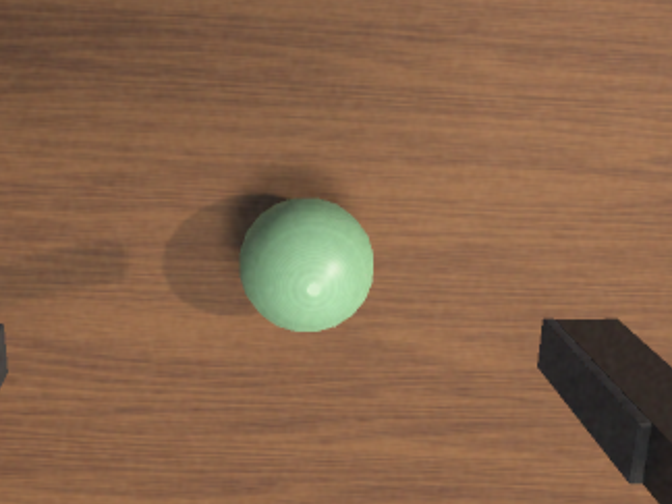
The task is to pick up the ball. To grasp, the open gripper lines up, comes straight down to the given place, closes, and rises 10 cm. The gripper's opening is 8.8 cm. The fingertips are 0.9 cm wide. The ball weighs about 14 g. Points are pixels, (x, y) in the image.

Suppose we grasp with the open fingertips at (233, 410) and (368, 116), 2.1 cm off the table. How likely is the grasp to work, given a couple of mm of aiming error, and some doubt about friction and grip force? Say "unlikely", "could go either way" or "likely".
could go either way
